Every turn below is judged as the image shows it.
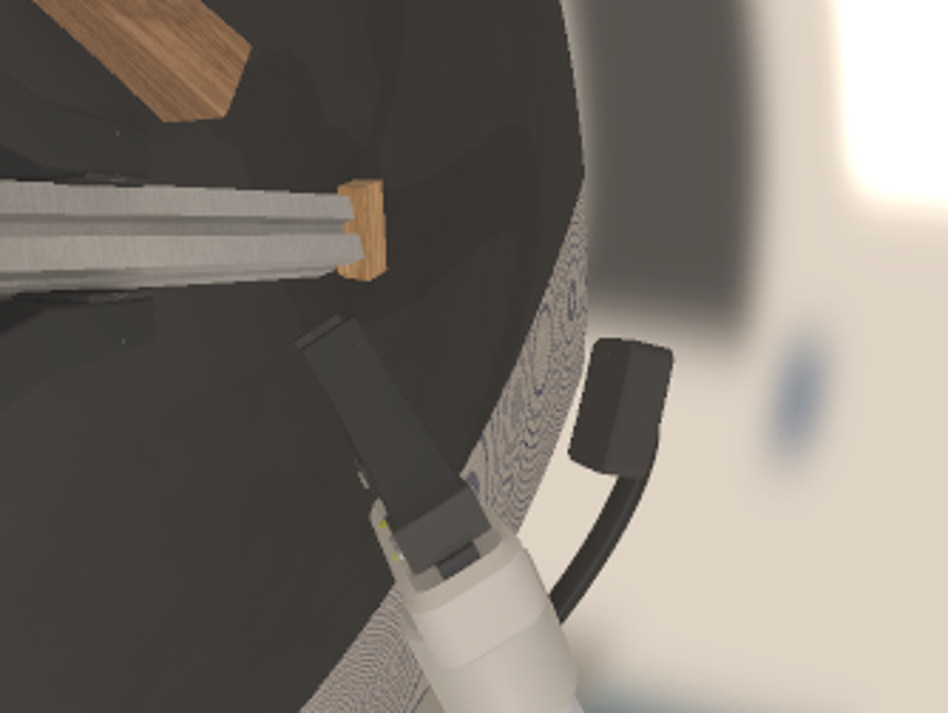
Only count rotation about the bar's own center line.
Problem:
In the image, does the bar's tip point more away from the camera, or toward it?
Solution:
Away
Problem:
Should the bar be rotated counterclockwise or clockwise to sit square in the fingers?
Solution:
Clockwise
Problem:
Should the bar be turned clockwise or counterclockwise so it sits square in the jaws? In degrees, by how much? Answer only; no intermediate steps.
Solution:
Clockwise, 17°
